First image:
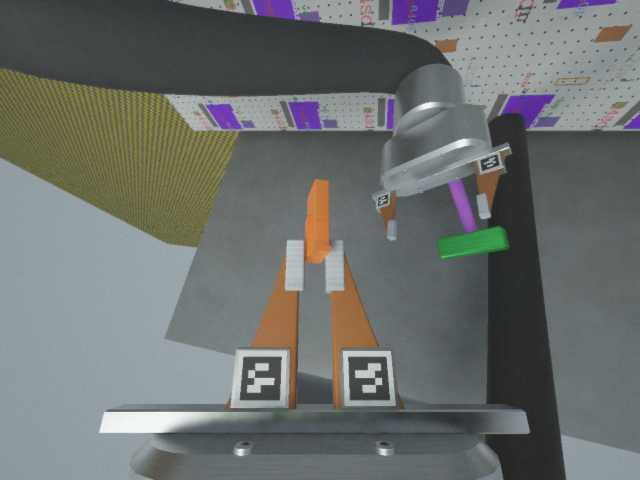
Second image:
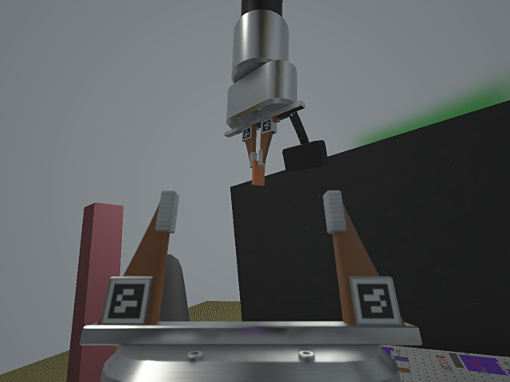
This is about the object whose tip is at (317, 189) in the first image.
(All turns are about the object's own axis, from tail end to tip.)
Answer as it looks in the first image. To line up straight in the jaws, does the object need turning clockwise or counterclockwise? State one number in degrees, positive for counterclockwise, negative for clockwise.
13
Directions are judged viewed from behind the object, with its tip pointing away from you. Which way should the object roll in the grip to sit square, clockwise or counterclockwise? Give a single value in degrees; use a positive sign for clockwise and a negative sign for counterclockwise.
-13
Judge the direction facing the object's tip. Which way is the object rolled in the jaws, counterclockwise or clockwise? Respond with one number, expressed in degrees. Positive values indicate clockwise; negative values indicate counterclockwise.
-13
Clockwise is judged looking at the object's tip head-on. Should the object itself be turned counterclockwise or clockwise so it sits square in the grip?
Clockwise
